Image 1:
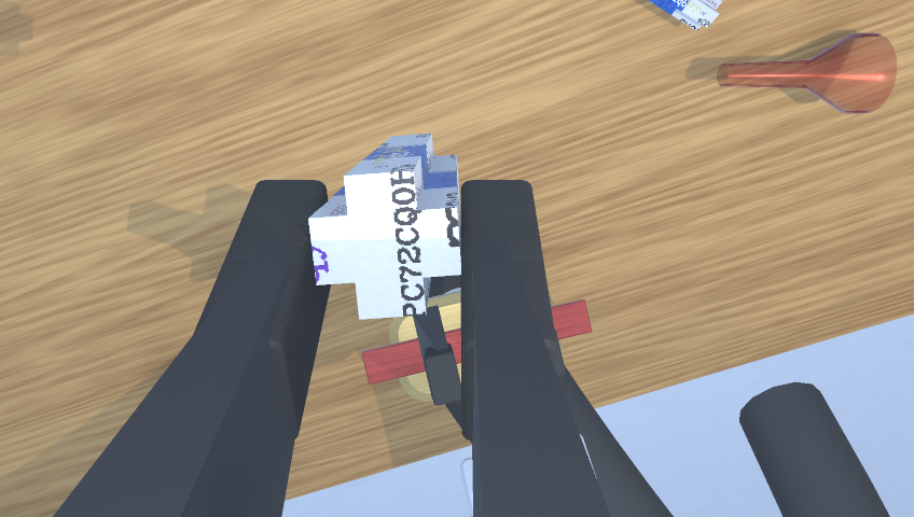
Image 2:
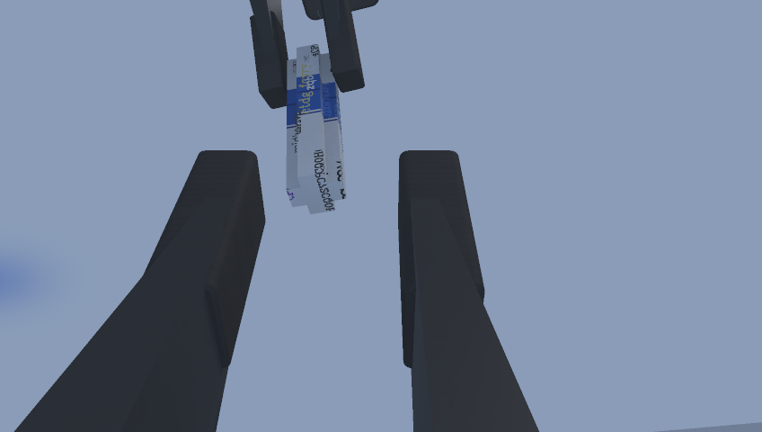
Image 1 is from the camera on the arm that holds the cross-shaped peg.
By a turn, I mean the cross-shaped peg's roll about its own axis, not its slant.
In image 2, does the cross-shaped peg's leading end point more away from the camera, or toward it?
Toward
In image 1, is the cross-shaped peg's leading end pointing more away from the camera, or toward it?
Away
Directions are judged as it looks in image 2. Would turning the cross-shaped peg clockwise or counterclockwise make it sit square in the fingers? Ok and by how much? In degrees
4° counterclockwise
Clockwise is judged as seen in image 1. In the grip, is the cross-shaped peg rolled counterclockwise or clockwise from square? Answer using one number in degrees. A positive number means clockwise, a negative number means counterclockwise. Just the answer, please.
-4
